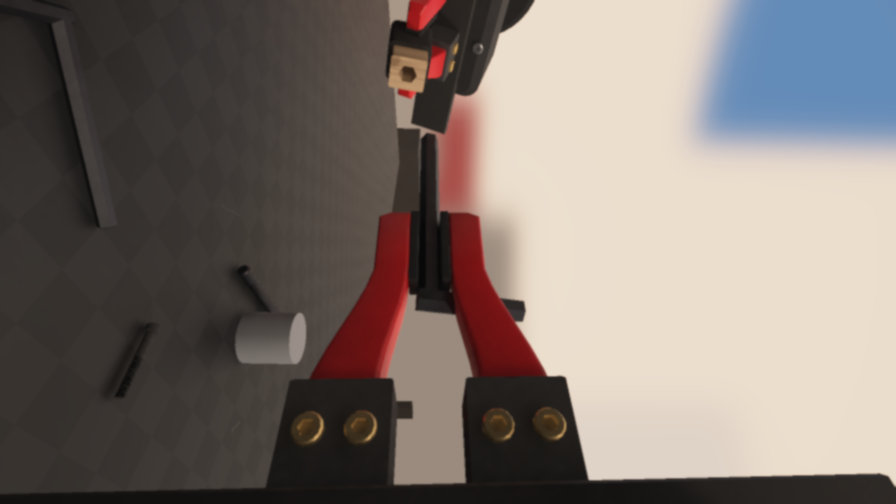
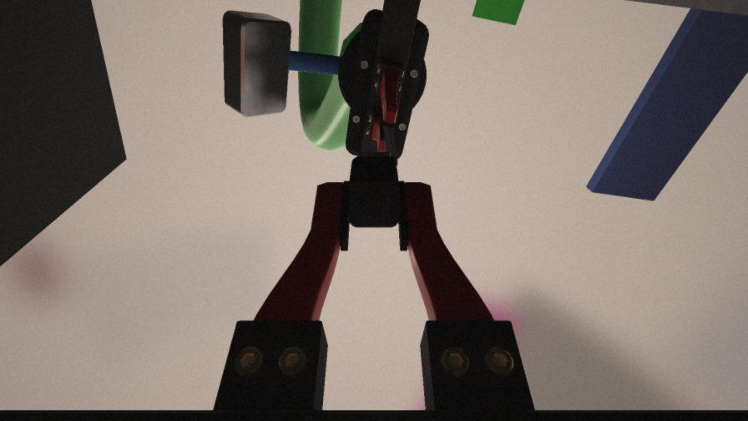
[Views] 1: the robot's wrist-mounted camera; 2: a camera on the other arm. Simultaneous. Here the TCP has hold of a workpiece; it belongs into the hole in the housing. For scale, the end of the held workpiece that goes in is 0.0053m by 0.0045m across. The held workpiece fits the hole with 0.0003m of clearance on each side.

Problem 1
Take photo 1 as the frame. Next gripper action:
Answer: Roll the workpiece 2° anticlockwise, as seen from its tail end. Move the workpiece 7 mm to the left and 8 mm toward the viewer. Then slide it straight in.
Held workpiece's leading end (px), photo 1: [429, 139]
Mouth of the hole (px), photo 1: [407, 74]
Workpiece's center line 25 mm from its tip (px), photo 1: [429, 194]
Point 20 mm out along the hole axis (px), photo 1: [405, 107]
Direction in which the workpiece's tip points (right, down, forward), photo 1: [-0.03, -0.75, 0.66]
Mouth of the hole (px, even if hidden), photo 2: [374, 168]
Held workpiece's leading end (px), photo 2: [392, 162]
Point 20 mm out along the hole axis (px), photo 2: [374, 145]
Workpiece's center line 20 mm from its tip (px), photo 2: [390, 143]
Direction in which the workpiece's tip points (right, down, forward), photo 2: [0.00, 0.53, -0.85]
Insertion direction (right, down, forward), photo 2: [0.00, 0.53, -0.85]
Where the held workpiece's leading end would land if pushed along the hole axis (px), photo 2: [395, 190]
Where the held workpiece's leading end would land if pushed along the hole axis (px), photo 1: [429, 99]
